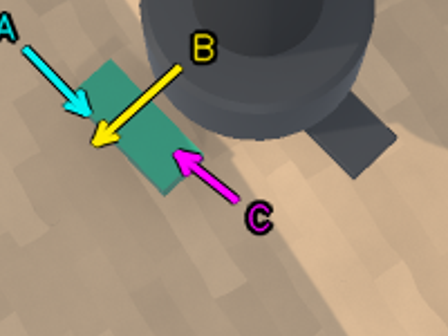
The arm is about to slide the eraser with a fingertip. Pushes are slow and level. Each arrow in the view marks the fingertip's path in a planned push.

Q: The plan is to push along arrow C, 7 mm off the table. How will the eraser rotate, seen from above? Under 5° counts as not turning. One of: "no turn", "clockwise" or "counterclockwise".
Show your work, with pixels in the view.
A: The push goes from [235, 199] to [178, 154].
In the view, it goes mostly left.
The center of mass is at [137, 127].
The push's line passes through the center of mass.
Pushing left, through the center of mass, slides it with almost no turn.
Answer: no turn
